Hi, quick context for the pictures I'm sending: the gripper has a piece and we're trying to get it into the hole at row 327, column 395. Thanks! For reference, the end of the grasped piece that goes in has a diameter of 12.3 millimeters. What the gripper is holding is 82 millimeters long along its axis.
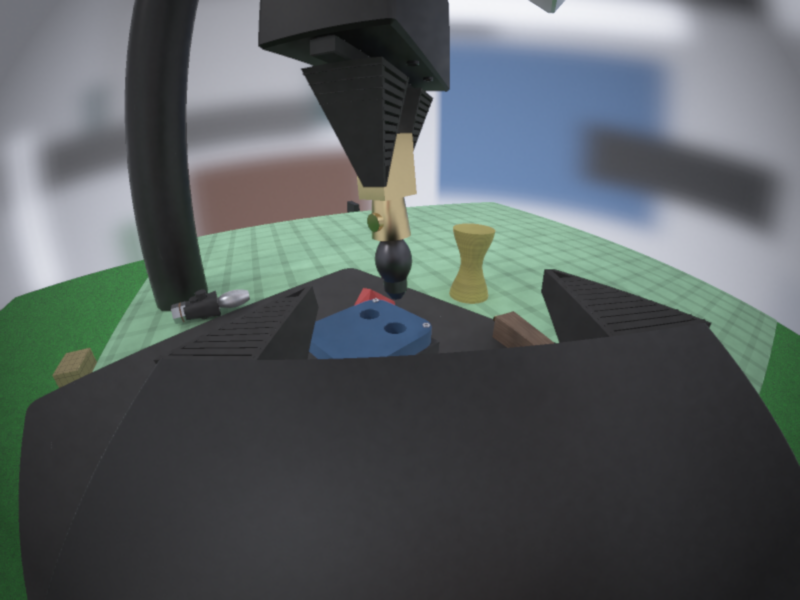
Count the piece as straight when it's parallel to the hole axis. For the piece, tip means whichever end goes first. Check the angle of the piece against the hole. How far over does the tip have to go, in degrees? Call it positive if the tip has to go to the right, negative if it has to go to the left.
-4°

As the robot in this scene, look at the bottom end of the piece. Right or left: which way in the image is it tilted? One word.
right

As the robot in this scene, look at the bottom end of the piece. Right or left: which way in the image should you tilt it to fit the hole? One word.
left

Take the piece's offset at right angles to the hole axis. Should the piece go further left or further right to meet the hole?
left

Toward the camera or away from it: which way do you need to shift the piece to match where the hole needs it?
Away

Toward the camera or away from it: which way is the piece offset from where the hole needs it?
Toward
